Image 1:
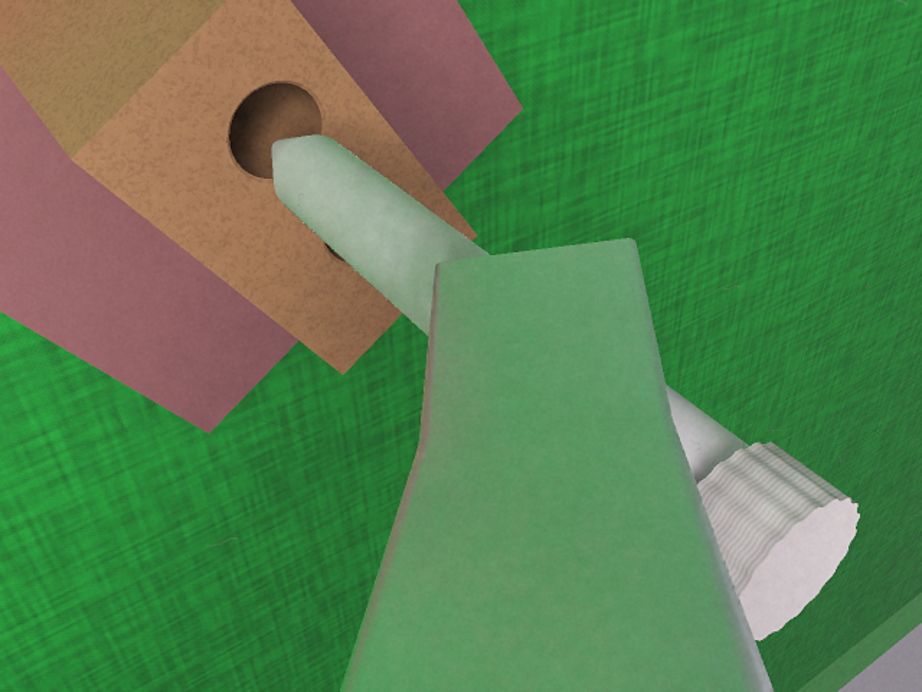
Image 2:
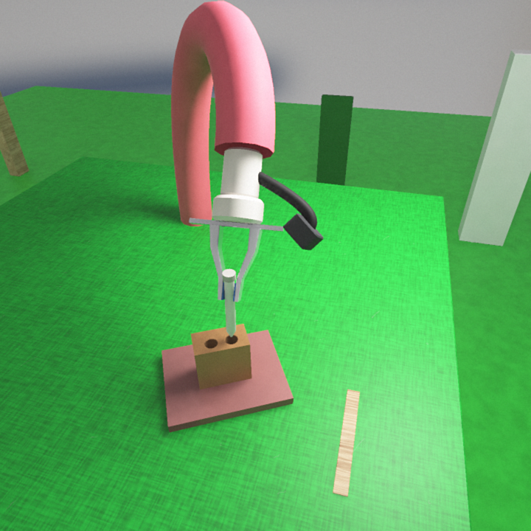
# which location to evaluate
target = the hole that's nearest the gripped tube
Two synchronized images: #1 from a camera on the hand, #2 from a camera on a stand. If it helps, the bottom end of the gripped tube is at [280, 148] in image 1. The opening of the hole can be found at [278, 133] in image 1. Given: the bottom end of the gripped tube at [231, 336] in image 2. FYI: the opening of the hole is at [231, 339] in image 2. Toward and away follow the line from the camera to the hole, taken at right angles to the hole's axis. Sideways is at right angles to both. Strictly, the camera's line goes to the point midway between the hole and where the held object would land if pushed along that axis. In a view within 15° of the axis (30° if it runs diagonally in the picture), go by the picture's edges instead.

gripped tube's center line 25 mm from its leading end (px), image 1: [356, 211]
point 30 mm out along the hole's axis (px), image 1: [371, 212]
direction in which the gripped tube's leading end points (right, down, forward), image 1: [-0.56, -0.49, 0.67]
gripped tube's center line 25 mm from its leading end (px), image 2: [230, 321]
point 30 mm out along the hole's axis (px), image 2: [229, 322]
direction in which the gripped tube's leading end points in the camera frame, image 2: [-0.02, 0.81, 0.59]
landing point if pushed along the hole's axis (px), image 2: [231, 338]
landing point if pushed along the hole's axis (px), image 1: [269, 138]
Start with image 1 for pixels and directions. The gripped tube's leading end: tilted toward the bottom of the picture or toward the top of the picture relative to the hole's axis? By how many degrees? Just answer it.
1° down
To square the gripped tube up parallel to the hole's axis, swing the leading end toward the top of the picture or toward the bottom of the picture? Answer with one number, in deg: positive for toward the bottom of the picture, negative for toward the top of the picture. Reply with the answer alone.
-1
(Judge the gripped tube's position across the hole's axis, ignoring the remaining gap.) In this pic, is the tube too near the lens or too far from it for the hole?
Too near
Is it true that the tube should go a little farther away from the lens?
Yes
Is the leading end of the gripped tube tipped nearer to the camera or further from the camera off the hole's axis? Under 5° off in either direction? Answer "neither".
neither
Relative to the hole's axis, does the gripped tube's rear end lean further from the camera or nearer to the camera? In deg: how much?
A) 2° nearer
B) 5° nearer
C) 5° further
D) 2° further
A
